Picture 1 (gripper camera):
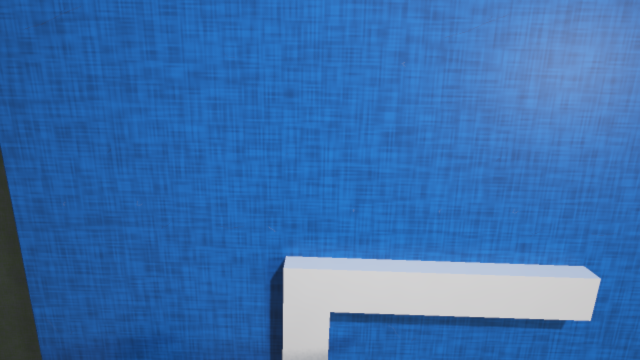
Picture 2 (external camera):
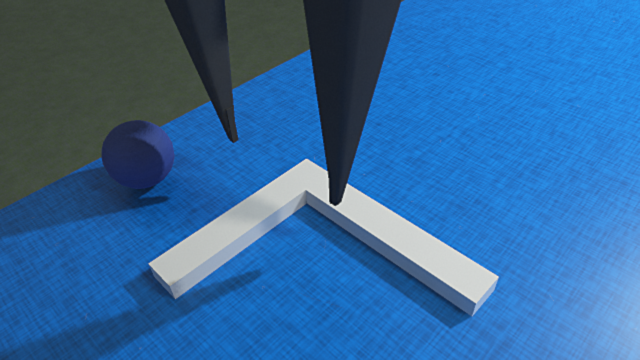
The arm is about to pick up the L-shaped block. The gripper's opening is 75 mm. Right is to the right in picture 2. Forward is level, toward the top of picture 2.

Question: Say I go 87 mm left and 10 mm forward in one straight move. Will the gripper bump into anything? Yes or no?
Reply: Yes
